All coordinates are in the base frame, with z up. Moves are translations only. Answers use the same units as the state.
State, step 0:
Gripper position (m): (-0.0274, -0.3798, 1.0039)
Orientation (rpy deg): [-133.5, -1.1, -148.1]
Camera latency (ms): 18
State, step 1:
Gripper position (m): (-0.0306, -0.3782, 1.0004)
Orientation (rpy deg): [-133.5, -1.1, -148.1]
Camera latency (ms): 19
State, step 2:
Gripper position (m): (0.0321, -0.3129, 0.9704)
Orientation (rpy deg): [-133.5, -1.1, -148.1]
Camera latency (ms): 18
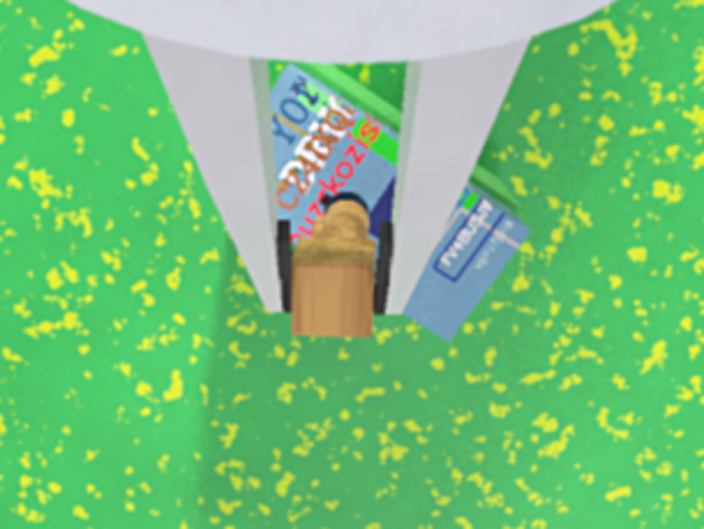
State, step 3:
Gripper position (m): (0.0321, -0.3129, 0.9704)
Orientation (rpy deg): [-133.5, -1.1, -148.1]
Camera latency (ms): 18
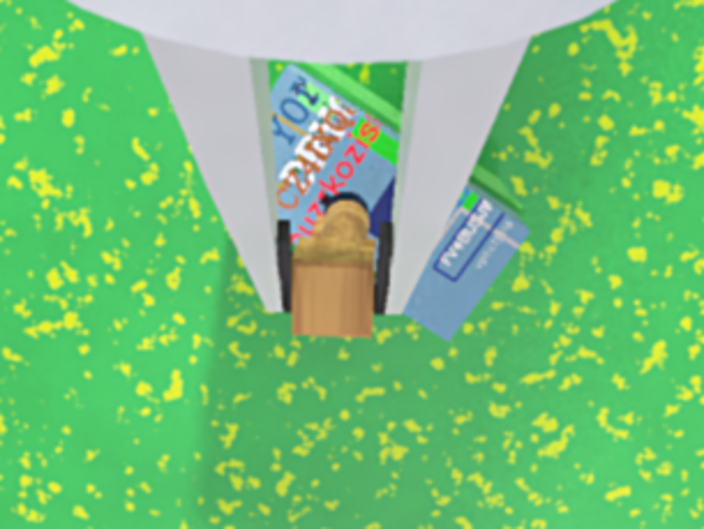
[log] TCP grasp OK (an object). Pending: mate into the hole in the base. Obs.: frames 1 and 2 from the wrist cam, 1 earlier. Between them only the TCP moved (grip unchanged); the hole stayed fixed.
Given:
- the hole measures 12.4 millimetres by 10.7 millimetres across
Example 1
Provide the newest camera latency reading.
18 ms
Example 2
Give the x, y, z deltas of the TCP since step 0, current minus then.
(0.0595, 0.0669, -0.0335)
